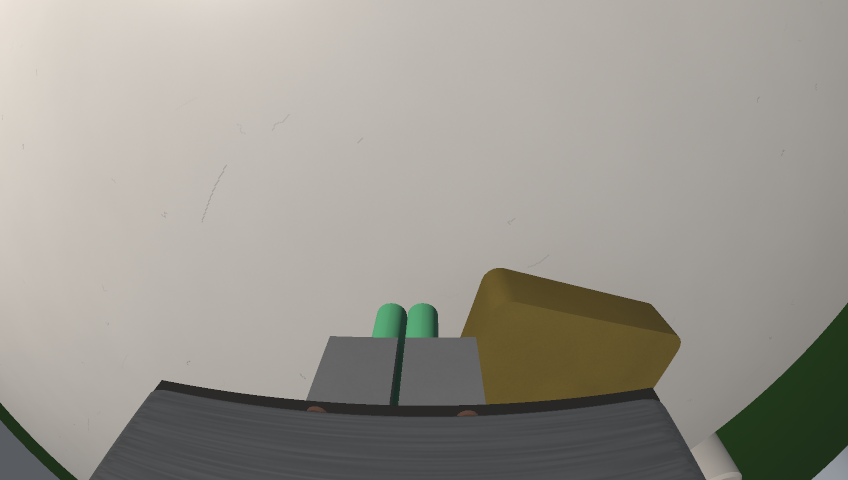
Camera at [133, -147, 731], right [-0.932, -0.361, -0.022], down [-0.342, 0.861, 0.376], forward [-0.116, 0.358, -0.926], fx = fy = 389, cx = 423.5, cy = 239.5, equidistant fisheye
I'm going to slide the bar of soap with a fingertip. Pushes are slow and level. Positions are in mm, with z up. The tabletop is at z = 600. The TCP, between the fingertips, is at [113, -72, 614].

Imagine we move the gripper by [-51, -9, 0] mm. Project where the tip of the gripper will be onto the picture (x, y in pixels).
[542, 338]

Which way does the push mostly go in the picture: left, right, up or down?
right

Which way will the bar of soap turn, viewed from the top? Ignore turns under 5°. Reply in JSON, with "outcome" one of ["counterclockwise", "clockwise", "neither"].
{"outcome": "clockwise"}

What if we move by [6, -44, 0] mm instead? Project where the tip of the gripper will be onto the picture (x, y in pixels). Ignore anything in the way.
[439, 201]

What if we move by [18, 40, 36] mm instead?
[314, 443]

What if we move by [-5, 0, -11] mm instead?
[422, 306]

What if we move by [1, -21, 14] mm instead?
[426, 287]
